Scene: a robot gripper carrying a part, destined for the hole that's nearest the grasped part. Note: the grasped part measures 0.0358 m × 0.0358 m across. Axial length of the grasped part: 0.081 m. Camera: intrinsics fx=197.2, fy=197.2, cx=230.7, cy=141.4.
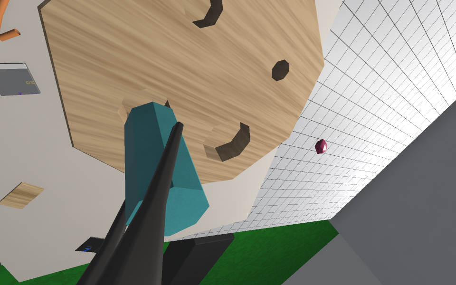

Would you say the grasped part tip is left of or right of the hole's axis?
Right

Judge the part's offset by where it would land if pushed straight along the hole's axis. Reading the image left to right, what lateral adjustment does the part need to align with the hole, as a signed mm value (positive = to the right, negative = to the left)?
-2.9 mm

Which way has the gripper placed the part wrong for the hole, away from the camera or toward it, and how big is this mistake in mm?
Away from the camera, 1.6 mm.

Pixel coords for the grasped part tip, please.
(152, 124)

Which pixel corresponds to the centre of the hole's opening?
(146, 112)

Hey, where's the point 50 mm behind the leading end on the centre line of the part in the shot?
(162, 169)

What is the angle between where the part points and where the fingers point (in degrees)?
23°

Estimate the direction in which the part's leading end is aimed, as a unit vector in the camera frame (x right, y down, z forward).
[-0.39, -0.59, 0.70]

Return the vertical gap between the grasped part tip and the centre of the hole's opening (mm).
16.5 mm

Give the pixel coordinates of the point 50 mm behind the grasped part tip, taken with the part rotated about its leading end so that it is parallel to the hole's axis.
(162, 169)

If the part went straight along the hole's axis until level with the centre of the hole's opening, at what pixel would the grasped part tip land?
(150, 114)

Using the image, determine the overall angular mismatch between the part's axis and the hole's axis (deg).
0°
